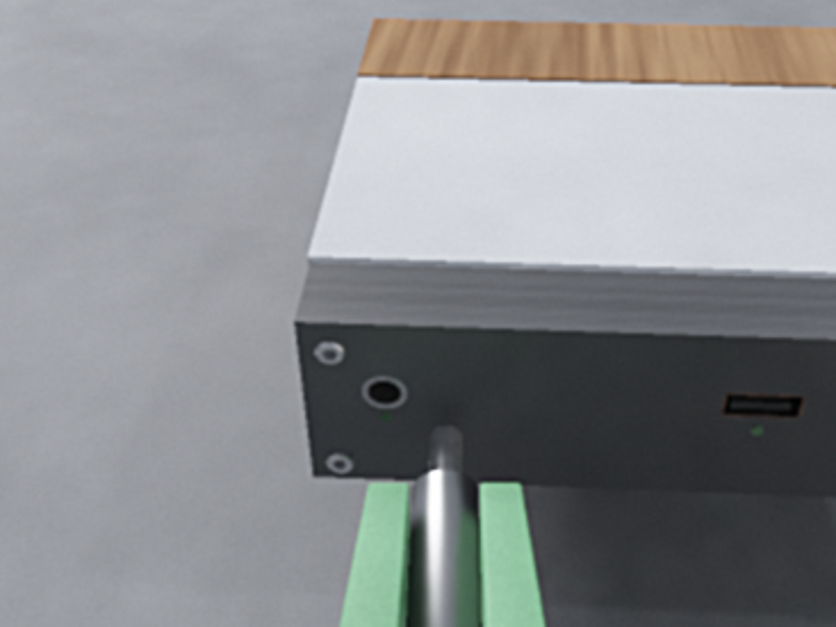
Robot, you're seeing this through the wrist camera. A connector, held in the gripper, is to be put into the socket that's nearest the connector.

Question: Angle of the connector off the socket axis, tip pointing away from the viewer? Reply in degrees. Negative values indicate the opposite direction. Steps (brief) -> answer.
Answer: If it were straight, the connector would be seen about 50° from end-on
It's seen about 53° from end-on
Its rear end leans 53 - 50 = 3° away from the viewer, so its tip points toward the viewer
Answer: -3
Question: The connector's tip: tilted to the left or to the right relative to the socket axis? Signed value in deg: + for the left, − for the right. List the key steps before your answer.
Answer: Tip at [446, 432]
30 mm back along its center line: [444, 613]
If it were straight, that would be at [434, 606]
The difference has a component of 10.6 px to the right
At about 7.15 px/mm, that's 10.6 / 7.15 = 1.5 mm
Its rear end leans asin(1.5 / 30) = 3° that way, so its tip points to the left
Answer: +3
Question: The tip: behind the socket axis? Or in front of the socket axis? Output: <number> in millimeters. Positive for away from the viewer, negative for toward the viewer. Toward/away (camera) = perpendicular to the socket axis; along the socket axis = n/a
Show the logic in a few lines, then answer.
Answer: Tip at [446, 432], socket at [384, 392]
Gap along the axis ≈ 2.1 mm
Pushed straight in, it lands at [446, 421]
Its miss has a component of 23.3 px away from the viewer
Scale that way ≈ 4.11 px/mm
Offset = 23.3 / 4.11 = 5.7 mm
Answer: +5.7
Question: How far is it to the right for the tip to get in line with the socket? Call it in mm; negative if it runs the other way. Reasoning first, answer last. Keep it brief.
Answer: Tip at [446, 432], socket at [384, 392]
Gap along the axis ≈ 2.1 mm
Pushed straight in, it lands at [446, 421]
Its miss has a component of 64.8 px to the right
Scale that way ≈ 5.97 px/mm
Offset = 64.8 / 5.97 = 10.9 mm
Answer: -10.9
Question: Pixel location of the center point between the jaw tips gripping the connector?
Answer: [445, 538]
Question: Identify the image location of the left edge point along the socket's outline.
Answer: [367, 390]
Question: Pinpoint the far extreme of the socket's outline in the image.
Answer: [383, 404]
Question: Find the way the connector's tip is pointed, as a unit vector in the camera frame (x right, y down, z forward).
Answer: [0.00, -0.56, 0.83]
